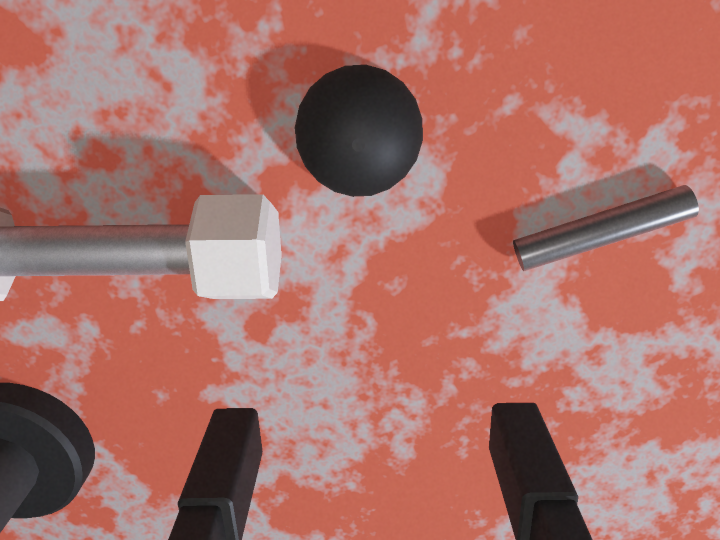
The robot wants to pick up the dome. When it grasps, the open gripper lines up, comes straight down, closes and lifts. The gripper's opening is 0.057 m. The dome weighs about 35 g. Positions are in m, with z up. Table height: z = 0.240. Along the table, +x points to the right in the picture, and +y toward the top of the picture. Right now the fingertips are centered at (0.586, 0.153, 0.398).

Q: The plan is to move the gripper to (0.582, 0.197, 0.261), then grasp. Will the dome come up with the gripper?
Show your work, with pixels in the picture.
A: Open fingertips: (296, 144) and (424, 140)
Their height above the table: 0.021 m
Way in: clear.
The fingers overlap it by 0.009 m from their tips.
They meet a corner or a slope.
That's too steep for friction to hold.
Answer: No.
